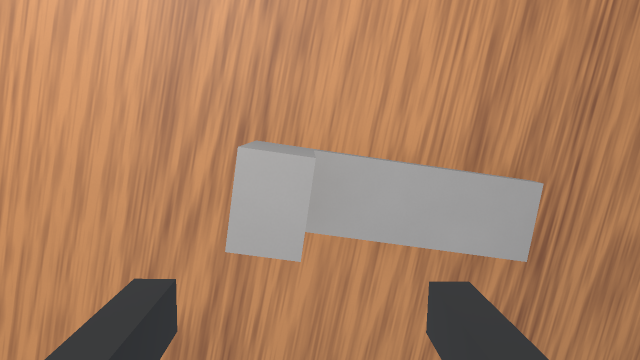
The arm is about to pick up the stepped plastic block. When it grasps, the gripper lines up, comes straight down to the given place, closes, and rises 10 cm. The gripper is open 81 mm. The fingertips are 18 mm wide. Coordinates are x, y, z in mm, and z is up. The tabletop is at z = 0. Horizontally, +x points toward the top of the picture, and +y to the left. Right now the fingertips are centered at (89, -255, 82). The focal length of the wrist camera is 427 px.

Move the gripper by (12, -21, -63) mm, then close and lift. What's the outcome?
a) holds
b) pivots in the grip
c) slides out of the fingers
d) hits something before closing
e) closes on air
d

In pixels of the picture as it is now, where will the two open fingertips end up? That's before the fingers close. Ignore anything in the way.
(262, 221) and (435, 224)
